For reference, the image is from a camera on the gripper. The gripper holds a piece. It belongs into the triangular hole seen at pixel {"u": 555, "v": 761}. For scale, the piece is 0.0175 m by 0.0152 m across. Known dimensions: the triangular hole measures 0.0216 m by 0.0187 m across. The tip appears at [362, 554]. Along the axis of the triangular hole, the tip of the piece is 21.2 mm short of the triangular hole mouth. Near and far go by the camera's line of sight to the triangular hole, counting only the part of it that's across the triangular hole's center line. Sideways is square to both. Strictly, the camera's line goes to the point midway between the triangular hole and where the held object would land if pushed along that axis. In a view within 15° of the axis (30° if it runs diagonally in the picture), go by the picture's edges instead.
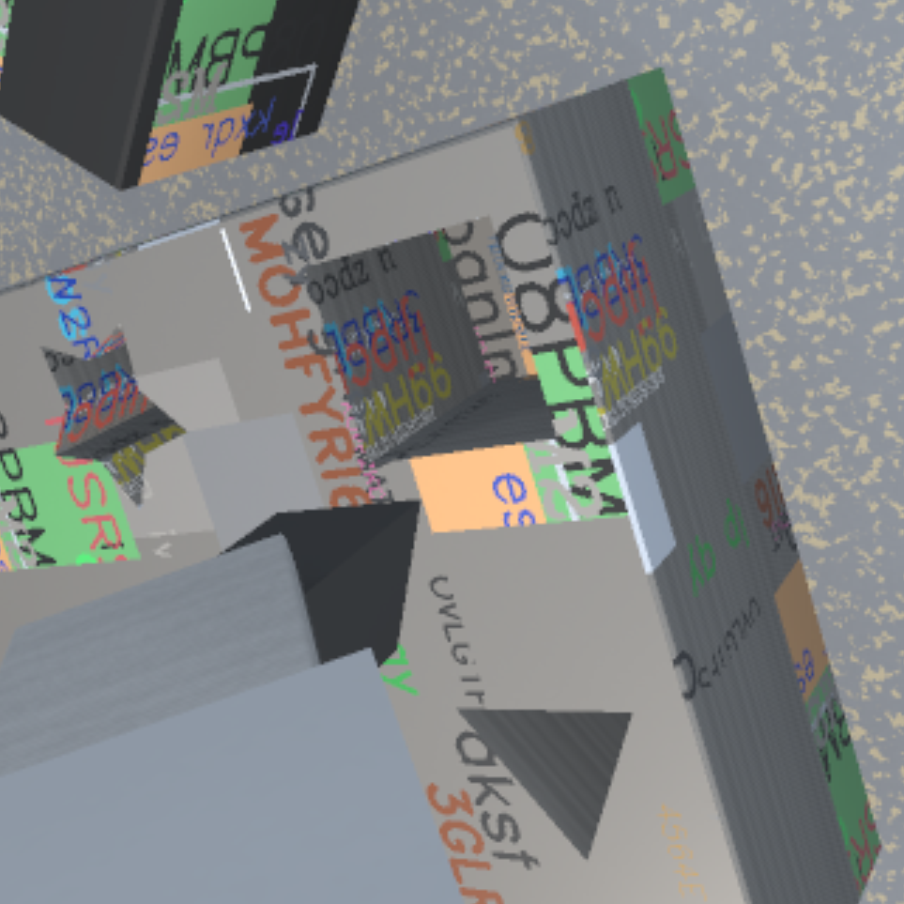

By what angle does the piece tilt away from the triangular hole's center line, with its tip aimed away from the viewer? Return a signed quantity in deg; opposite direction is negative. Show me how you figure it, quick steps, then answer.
If it were straight, the piece would be seen about 42° from end-on
It's seen about 45° from end-on
Its rear end leans 45 - 42 = 3° away from the viewer, so its tip points toward the viewer
Answer: -3
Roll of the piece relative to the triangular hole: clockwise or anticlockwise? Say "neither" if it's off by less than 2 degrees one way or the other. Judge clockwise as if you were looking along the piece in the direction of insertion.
neither
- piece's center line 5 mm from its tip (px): [333, 579]
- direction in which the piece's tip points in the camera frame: [0.63, -0.36, 0.69]
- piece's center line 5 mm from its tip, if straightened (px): [334, 576]
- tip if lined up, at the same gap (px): [465, 873]
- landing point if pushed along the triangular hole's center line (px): [467, 474]
